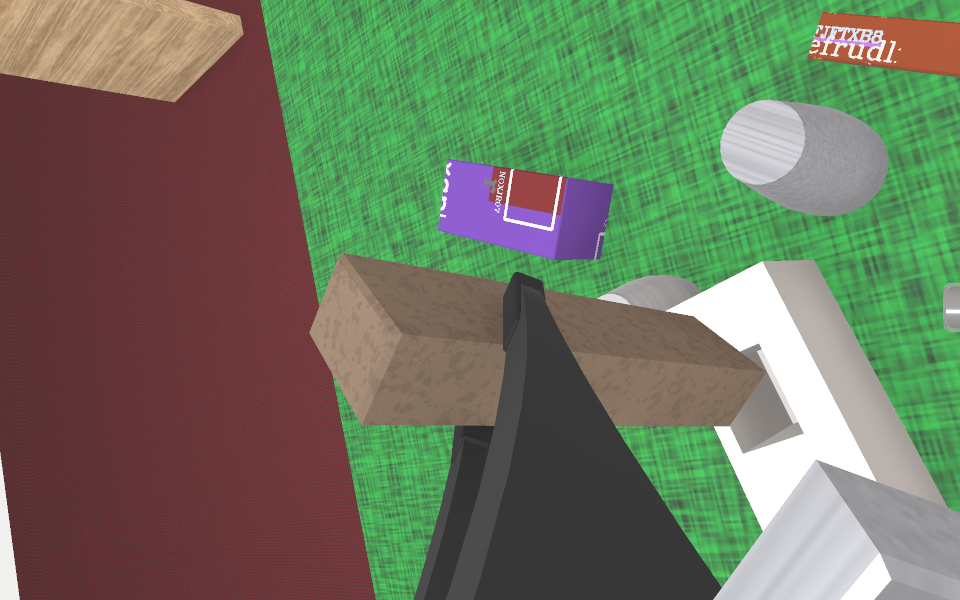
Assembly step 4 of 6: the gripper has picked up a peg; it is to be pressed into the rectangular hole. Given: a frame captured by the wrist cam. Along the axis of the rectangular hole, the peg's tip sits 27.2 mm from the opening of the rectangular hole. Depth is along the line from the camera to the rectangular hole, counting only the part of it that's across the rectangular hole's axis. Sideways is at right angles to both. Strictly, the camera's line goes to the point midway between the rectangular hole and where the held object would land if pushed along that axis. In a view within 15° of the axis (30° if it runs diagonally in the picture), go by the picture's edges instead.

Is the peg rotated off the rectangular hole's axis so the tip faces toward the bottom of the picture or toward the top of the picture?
Down
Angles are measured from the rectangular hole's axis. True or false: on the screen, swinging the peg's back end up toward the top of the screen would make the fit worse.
True
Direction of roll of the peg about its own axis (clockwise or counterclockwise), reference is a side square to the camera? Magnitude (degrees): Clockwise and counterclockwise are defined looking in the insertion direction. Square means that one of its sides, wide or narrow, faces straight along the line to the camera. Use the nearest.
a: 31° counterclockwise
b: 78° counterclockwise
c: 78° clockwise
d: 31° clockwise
d
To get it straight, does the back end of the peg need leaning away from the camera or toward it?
Toward the camera
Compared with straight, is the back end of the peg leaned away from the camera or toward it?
Away from the camera
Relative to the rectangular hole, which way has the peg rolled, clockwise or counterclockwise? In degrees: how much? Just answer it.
32° counterclockwise
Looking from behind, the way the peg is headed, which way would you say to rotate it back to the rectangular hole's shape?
Clockwise.
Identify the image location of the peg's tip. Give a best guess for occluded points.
x=712, y=369
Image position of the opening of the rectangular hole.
x=750, y=399
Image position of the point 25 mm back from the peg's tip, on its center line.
x=666, y=365
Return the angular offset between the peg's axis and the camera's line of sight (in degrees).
32
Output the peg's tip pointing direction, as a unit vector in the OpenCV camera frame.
[0.77, 0.12, 0.63]
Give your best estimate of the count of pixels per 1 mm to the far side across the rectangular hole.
2.7
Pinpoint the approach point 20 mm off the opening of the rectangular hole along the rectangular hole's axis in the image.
x=729, y=409
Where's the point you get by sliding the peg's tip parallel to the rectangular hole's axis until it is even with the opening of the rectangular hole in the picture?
x=743, y=359
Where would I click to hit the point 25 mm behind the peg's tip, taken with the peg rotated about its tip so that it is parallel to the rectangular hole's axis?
x=678, y=380
